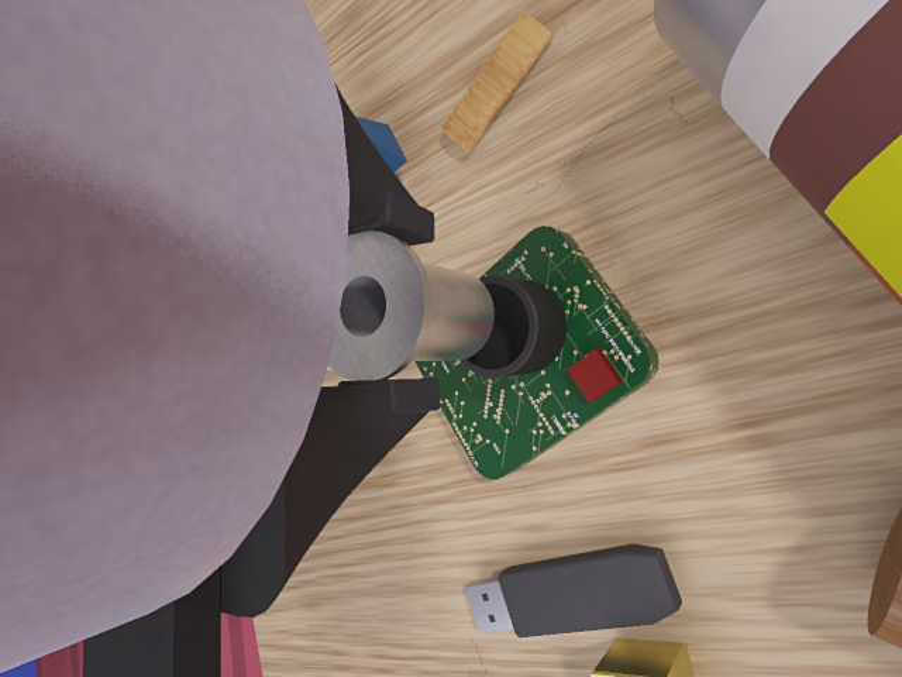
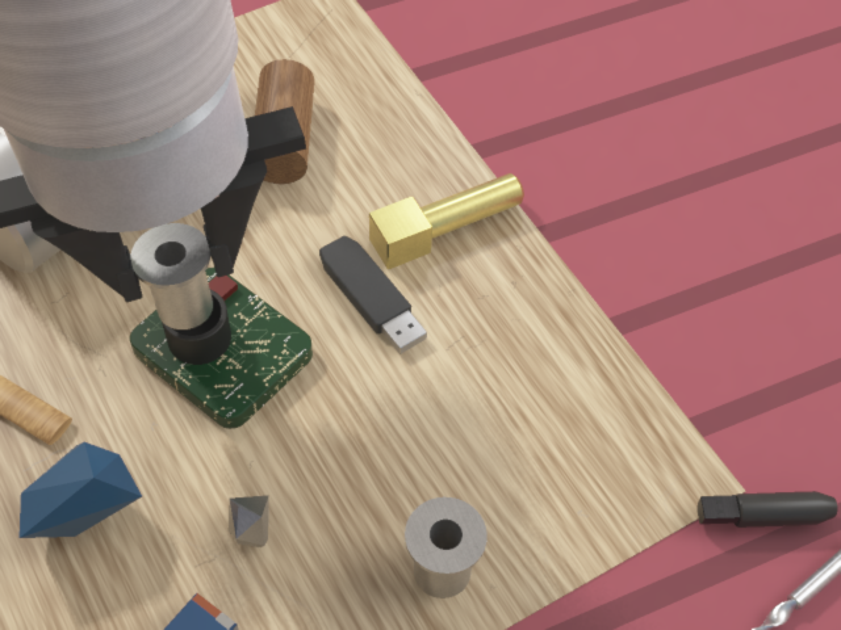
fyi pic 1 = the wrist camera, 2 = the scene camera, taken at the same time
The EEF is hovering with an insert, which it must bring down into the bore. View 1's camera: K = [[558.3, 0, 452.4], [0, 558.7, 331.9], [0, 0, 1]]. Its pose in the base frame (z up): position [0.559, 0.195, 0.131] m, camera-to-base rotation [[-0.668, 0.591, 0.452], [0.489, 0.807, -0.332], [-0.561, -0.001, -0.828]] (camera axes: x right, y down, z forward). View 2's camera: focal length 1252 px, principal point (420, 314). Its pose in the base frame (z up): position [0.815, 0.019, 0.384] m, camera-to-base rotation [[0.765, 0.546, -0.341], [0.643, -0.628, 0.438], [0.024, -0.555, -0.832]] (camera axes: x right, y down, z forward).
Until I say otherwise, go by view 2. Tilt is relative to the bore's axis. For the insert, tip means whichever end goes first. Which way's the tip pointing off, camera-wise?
Toward the camera.
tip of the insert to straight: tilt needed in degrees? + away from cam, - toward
+2.1°
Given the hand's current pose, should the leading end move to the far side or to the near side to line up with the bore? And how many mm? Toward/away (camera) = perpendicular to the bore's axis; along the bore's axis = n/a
Far side, 3.2 mm
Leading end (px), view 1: (454, 316)
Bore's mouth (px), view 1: (490, 326)
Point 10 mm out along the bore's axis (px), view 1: (465, 326)
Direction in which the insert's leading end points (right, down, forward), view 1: [0.53, 0.03, 0.85]
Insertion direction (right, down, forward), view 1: [0.56, 0.00, 0.83]
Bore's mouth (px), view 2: (193, 312)
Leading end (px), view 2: (185, 306)
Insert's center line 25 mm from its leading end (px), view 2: (172, 261)
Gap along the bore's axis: 9.1 mm
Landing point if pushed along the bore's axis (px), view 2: (188, 321)
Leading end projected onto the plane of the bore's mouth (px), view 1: (477, 317)
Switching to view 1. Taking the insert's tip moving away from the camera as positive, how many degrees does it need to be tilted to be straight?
-2.0°
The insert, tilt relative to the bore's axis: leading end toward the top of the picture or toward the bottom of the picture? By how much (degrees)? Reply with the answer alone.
Down, 1.7°
